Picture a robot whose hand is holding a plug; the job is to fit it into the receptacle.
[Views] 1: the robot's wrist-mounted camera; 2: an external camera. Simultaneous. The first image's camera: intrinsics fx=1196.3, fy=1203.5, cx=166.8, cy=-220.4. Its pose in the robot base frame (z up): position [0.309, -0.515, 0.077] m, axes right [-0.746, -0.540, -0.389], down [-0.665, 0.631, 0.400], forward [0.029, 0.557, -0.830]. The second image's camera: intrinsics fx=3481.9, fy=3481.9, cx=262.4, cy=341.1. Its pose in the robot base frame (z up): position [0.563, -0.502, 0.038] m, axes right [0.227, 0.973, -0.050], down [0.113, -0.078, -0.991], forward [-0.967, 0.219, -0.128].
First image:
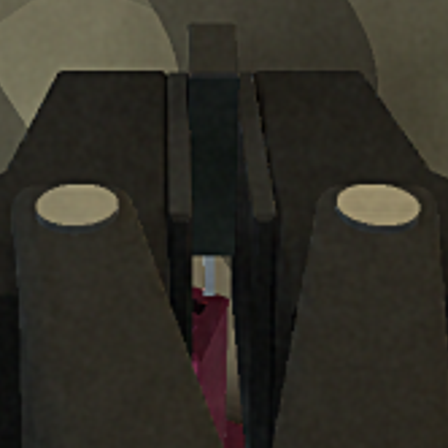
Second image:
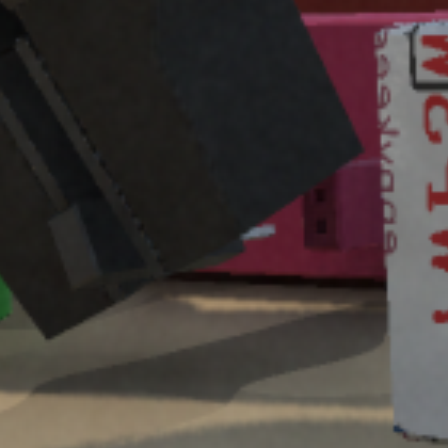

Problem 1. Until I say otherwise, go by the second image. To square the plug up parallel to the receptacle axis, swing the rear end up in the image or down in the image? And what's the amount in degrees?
0°
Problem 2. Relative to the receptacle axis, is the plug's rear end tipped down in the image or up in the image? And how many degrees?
0°
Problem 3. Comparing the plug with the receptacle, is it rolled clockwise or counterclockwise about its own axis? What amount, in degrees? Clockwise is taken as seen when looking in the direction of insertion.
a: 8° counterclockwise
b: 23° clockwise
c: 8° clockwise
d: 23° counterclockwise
d
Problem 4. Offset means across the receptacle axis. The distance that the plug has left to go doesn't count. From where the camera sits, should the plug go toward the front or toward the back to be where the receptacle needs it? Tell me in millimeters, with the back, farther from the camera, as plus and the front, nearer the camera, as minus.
-1.4 mm
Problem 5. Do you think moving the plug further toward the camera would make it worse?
No
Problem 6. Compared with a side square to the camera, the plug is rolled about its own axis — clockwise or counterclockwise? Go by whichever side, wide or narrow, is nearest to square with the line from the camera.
Counterclockwise
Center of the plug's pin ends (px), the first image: (208, 279)
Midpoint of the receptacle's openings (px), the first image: (191, 318)
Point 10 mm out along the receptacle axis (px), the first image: (192, 228)
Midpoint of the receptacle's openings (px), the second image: (318, 210)
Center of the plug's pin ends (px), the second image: (266, 216)
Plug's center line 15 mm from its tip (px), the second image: (143, 235)
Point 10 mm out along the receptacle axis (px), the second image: (240, 222)
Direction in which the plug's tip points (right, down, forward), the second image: [0.65, -0.13, 0.74]
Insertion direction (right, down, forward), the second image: [0.65, -0.13, 0.74]
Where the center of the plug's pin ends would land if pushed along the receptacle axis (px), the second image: (305, 210)
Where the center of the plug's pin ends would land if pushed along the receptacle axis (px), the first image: (207, 323)
